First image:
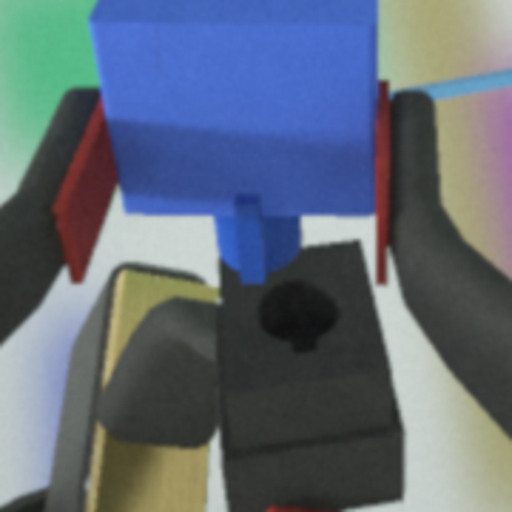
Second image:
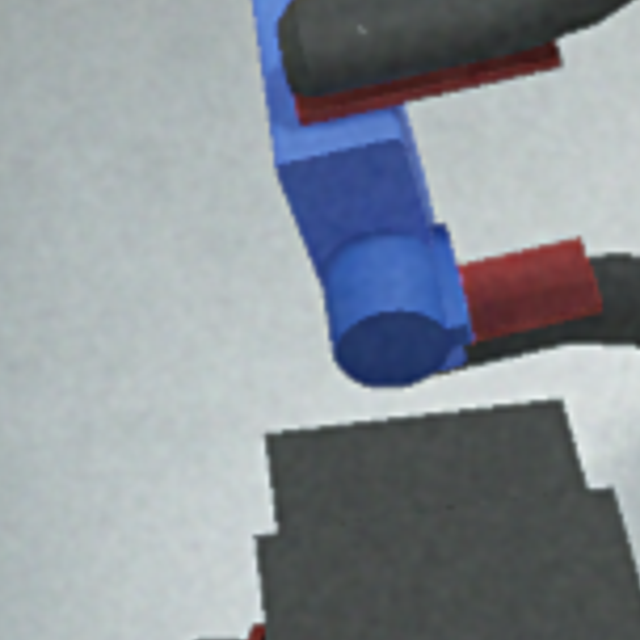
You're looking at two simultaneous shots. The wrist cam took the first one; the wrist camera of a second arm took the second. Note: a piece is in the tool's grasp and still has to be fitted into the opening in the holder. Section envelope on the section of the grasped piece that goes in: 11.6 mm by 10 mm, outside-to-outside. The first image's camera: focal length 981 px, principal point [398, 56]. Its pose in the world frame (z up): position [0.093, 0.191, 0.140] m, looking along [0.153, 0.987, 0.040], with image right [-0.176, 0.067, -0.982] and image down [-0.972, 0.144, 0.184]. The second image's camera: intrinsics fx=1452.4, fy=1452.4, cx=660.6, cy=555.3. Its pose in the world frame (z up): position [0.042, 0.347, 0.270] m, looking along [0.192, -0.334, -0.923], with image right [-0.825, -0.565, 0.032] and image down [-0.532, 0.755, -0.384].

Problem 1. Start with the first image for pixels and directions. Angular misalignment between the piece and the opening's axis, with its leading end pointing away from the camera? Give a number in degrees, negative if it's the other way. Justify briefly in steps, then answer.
Leading end at [260, 243]
30 mm back along its center line: [241, 25]
If it were straight, that would be at [241, 24]
The difference has a component of 1.6 px nearer to the camera
At about 4.99 px/mm, that's 1.6 / 4.99 = 0.3 mm
Its rear end leans asin(0.3 / 30) = 1° that way, so its leading end points further from the camera
Answer: 1
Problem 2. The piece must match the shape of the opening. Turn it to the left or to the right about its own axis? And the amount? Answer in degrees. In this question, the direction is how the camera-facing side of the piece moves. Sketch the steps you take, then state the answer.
Across its leading end, its midline runs from [220, 243] to [300, 244]
Matched to the opening, that would run from [219, 248] to [300, 238]
So it's rolled about 11° to the left
Answer: 11° right
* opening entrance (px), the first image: [299, 309]
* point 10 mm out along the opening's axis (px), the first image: [295, 250]
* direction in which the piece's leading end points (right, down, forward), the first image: [-0.01, 0.84, 0.55]
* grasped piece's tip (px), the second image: [393, 351]
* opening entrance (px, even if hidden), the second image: [419, 491]
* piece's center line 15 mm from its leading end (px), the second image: [370, 225]
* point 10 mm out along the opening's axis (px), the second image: [401, 398]
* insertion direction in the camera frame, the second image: [0.25, 0.81, -0.53]
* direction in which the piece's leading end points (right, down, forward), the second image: [0.24, 0.81, -0.53]
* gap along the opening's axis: 11.6 mm
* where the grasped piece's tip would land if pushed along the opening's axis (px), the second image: [415, 460]
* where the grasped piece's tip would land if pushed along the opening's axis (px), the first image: [266, 313]
